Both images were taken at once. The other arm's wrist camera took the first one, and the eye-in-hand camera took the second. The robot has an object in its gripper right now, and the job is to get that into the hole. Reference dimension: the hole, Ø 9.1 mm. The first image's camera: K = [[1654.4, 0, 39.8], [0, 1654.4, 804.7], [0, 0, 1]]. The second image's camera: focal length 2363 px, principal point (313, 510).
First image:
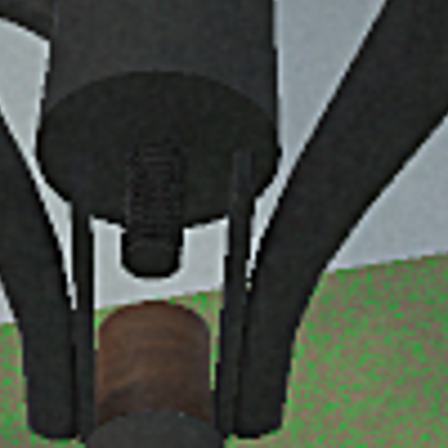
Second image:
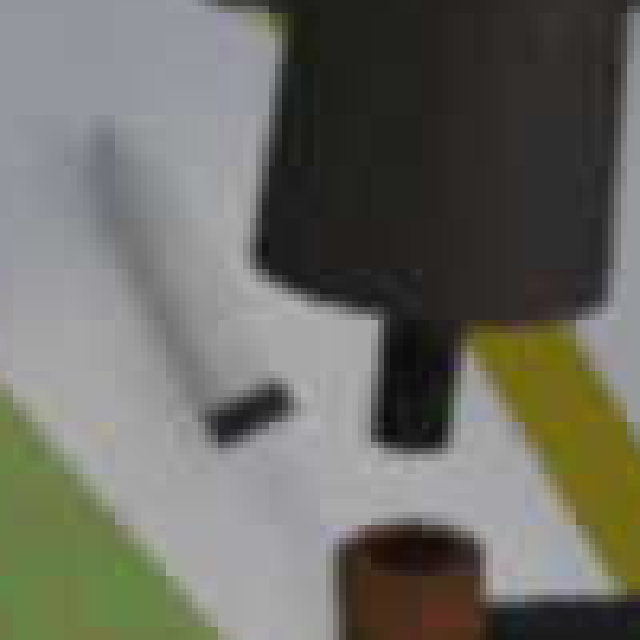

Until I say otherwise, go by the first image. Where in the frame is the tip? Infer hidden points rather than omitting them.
(151, 263)
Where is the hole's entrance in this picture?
(152, 335)
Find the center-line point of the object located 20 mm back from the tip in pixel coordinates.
(158, 129)
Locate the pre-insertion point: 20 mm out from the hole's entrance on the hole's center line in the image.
(151, 207)
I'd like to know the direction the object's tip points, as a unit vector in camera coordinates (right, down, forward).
[-0.07, 0.96, -0.27]
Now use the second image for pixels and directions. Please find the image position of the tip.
(409, 440)
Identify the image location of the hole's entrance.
(410, 550)
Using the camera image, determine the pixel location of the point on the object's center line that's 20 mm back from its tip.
(434, 225)
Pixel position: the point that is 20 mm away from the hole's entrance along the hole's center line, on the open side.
(409, 347)
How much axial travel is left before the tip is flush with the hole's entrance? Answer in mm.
11 mm
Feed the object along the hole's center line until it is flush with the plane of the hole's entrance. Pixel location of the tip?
(409, 551)
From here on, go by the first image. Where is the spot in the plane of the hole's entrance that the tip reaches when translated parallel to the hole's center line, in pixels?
(152, 335)
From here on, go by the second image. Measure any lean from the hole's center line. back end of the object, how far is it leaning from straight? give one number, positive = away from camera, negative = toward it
+3°
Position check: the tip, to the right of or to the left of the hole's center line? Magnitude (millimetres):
0 mm
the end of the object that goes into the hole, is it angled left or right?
left
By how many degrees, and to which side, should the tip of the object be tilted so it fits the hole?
6° to the right
